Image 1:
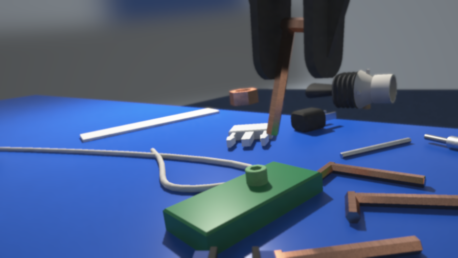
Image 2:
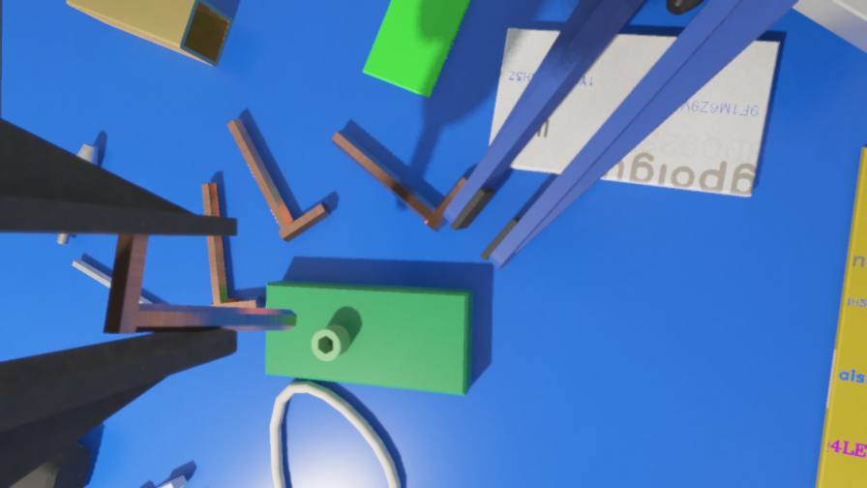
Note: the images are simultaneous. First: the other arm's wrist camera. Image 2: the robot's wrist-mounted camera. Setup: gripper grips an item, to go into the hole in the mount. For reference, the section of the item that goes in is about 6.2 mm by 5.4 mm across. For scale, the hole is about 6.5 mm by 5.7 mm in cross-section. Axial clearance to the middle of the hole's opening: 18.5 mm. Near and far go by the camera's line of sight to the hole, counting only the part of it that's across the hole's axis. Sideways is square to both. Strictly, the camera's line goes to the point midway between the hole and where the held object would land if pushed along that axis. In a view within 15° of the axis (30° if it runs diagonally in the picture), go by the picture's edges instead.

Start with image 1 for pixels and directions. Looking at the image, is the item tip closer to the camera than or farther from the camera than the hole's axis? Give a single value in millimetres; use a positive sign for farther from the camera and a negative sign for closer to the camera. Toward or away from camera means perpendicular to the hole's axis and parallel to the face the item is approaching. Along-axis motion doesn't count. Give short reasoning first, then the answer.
Image 1: tip at (272, 134), hole at (255, 168)
Image 2: tip at (290, 319), hole at (325, 344)
Let g be the gap along the axis, d the offset away from image 1's camera, and s the offset to the right in image 1
s ≈ 9.5 mm
In image 1 it looks 15.1 mm out along the axis: 0.94 g + 0.35 d - 0.01 s = 15.1
In image 2 it looks 6.6 mm out along the axis: 0.5 g + 0.82 d + 0.28 s = 6.6
Solving: g = 18.6 mm, d = -6.5 mm
Final answer: -6.5
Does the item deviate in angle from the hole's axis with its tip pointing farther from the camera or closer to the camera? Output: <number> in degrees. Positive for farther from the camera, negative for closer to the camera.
-1
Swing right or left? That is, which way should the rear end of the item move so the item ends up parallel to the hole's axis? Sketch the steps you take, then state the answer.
Tip at (272, 134)
50 mm back along its center line: (290, 23)
If it were straight, that would be at (262, 23)
The difference has a component of 28.0 px right
At about 2.32 px/mm, that's 28.0 / 2.32 = 12.1 mm
Its rear end leans asin(12.1 / 50) = 14° that way, so its tip points left
Final answer: left
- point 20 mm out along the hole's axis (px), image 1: (251, 129)
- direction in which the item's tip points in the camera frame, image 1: [-0.13, 0.97, 0.22]
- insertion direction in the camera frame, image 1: [0.12, 0.97, 0.22]
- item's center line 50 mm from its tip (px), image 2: (119, 317)
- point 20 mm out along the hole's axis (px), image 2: (293, 359)
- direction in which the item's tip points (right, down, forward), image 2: [0.42, 0.15, 0.89]
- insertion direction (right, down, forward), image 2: [0.25, 0.00, 0.97]
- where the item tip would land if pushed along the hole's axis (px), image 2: (320, 310)
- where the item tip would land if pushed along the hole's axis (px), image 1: (275, 171)
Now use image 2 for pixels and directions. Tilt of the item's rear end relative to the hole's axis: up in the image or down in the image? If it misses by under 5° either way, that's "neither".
up
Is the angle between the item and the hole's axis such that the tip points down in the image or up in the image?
down
